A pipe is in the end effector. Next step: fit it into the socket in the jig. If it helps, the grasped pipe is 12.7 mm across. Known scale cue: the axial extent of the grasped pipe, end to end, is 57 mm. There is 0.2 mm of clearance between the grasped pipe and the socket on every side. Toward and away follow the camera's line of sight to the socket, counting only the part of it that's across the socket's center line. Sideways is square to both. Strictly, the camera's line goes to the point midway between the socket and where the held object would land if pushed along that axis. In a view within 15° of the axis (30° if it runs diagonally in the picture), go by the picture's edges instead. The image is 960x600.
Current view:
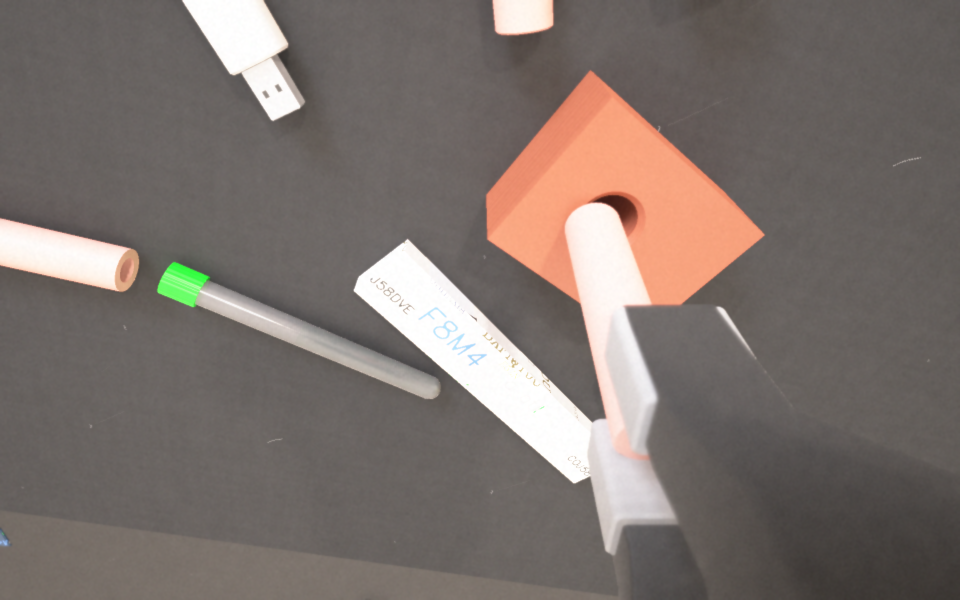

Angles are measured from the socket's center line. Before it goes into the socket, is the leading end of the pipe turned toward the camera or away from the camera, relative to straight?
toward
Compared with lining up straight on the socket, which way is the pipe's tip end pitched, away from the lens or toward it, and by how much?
Toward the lens, 6°
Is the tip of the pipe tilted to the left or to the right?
The tip is tilted to the right.
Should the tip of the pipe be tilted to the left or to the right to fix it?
The tip should be tilted to the left.
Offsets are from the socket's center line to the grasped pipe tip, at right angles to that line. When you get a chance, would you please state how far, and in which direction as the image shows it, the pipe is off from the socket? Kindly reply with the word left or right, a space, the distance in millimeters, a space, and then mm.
left 4.1 mm
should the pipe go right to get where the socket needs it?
yes
